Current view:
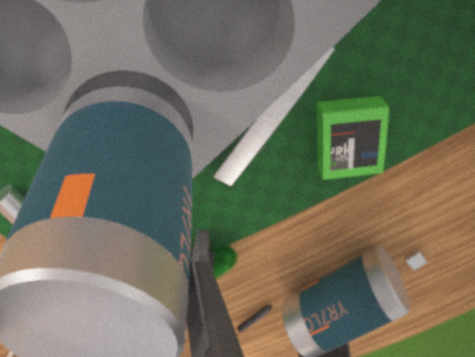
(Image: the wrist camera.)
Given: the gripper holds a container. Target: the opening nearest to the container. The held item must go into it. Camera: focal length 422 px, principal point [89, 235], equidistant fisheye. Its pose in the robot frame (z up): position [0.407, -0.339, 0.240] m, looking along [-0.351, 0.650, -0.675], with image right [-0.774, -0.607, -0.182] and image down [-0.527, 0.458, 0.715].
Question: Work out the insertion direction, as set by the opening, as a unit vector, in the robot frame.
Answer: [0.00, 0.00, -1.00]
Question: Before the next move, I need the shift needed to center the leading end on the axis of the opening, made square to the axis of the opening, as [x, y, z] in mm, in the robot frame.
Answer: [0.5, -0.5, 0.0]
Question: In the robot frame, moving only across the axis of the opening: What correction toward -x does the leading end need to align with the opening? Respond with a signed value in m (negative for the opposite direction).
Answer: -0.0005
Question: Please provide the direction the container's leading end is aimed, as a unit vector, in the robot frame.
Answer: [-0.01, 0.00, -1.00]
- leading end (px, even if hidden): [124, 145]
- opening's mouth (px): [127, 130]
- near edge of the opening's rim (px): [139, 72]
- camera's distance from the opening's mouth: 20.5 cm
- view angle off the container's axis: 35°
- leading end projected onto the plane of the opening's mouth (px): [127, 131]
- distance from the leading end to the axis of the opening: 0.0007 m
